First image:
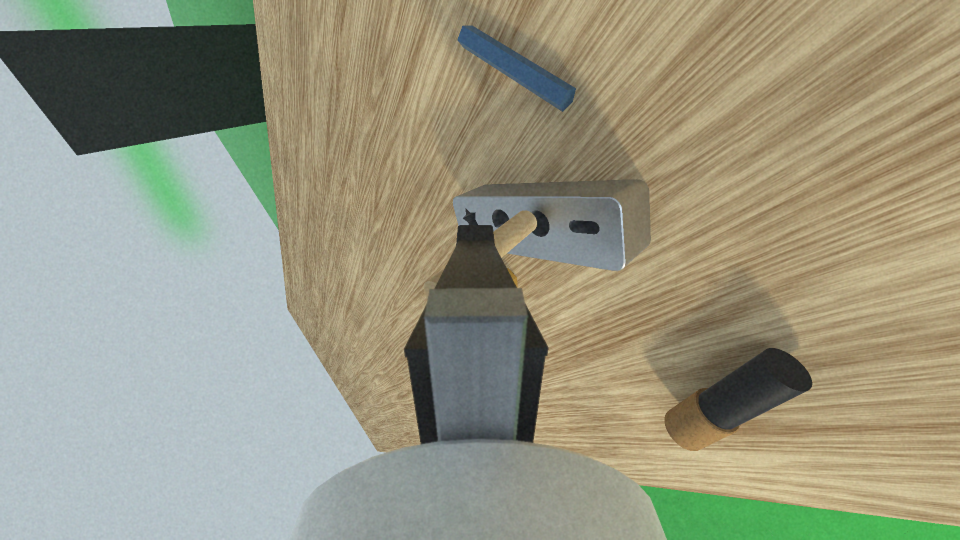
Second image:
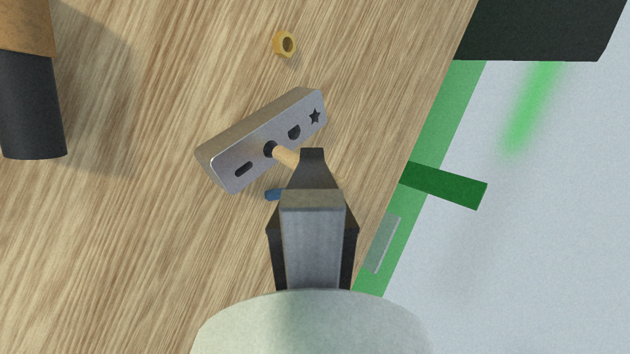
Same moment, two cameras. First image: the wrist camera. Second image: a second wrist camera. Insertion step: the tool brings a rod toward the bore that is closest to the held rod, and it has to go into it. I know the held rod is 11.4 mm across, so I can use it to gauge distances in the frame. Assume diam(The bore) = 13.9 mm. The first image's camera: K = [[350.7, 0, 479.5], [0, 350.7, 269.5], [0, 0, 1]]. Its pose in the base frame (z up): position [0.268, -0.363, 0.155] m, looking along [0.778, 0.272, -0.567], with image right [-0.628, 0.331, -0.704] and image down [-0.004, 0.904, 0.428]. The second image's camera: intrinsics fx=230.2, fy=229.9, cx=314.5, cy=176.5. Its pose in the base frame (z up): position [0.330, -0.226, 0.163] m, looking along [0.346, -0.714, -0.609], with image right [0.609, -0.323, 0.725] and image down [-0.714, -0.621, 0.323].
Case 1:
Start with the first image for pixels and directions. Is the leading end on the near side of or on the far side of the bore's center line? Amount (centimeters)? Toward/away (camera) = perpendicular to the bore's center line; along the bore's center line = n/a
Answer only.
0.11 cm to the far side

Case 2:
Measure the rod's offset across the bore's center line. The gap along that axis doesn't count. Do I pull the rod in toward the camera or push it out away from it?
Pull it in toward the camera, 1.1 mm.

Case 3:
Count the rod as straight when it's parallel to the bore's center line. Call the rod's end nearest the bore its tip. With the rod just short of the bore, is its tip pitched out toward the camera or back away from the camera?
Back away from the camera

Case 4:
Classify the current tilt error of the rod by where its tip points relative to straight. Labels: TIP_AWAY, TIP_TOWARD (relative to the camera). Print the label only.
TIP_AWAY

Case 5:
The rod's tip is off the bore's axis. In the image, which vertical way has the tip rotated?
Up

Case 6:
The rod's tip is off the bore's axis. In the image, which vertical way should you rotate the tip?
Down

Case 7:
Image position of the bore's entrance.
(538, 223)

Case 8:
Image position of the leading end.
(528, 220)

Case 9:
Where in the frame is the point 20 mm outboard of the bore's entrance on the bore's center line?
(511, 239)

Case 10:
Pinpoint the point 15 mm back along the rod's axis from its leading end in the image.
(512, 232)

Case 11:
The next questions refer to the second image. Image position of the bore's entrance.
(270, 149)

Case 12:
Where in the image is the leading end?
(277, 151)

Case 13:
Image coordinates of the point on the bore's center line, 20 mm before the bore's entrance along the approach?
(288, 156)

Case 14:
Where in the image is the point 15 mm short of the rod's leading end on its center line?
(288, 157)

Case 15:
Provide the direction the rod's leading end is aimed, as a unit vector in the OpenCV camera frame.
[-0.61, -0.37, 0.70]

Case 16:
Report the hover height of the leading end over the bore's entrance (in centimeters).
0.37

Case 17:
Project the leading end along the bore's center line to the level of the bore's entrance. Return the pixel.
(274, 150)

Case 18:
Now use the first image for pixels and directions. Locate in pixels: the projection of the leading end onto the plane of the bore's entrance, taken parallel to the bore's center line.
(532, 217)
